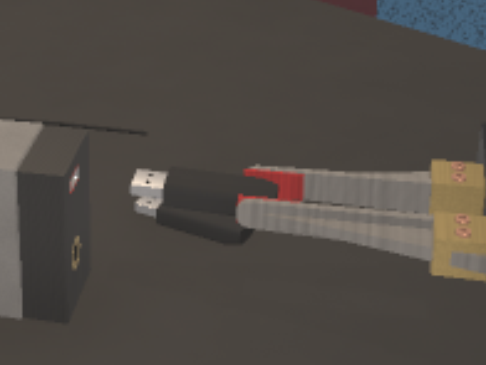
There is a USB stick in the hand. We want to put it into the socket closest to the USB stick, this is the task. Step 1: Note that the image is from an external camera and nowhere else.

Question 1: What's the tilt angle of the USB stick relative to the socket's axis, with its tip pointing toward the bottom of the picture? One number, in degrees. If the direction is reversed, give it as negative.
-2

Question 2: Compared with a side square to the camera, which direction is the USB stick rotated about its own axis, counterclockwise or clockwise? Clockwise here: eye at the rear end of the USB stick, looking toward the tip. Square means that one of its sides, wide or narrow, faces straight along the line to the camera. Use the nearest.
counterclockwise

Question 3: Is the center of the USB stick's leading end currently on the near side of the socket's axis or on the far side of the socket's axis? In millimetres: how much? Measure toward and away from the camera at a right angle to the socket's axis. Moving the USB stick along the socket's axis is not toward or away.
Unclear from this view: somewhere between 13.0 mm to the near side and 6.0 mm to the far side. I'd look again from closer, or from another side.

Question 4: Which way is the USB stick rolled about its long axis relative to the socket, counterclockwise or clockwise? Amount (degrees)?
Can't tell exactly from this view: somewhere between 15 deg clockwise and 21 deg counterclockwise. A closer look or another angle would help.

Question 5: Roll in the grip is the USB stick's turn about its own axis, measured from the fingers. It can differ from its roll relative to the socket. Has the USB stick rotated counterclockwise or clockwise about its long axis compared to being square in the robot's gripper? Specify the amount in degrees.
Can't tell exactly from this view: somewhere between 15 deg clockwise and 21 deg counterclockwise. I'd look again from closer, or from another side.
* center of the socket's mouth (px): [74, 179]
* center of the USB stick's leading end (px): [133, 181]
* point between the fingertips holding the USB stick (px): [240, 194]
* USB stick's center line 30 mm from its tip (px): [216, 192]
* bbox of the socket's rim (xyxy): [70, 166, 78, 192]
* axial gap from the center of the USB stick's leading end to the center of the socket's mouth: 23.3 mm
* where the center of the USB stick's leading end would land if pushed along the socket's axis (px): [71, 175]
